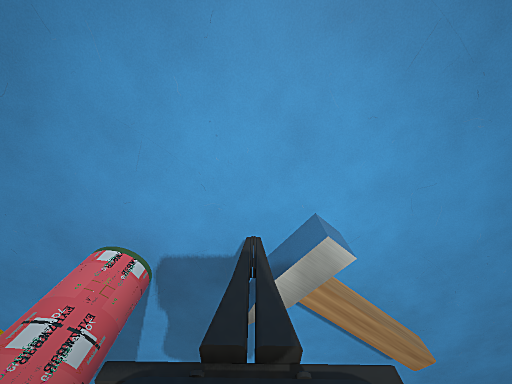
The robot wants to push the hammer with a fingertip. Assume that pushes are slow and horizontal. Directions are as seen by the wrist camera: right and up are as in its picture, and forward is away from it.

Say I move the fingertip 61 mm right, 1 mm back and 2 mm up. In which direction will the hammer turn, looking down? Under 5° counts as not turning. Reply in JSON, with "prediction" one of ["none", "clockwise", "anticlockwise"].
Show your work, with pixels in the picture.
The push goes from (253, 240) to (336, 238).
In the picture, it goes mostly right.
The center of mass is at (299, 275). Projected to the push's height, it's at (298, 270).
The push's line passes above the center of mass.
Pushing right, above the center of mass, turns it clockwise.
Answer: {"prediction": "clockwise"}

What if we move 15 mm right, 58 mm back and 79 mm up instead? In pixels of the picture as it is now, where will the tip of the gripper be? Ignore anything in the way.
(286, 96)
